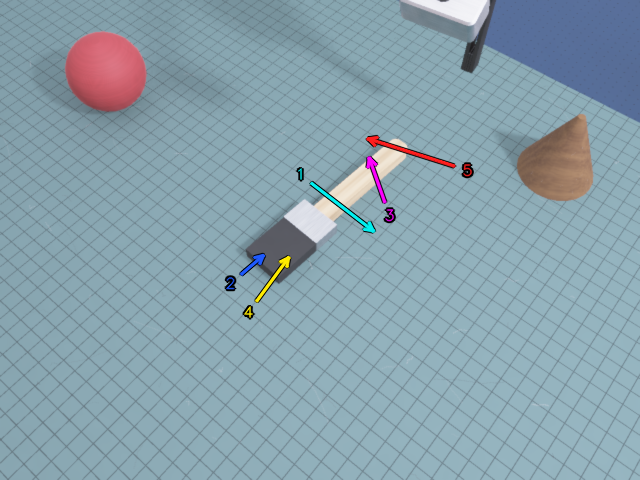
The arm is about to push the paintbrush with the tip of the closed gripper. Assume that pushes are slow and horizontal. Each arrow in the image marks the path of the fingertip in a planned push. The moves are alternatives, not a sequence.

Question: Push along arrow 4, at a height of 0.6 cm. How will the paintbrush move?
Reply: It slides along with almost no turn.

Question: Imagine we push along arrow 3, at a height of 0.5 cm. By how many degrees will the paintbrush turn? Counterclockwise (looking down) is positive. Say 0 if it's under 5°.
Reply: 14

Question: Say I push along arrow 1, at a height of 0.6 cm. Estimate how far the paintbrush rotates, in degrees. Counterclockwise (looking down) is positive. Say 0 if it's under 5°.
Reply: -39
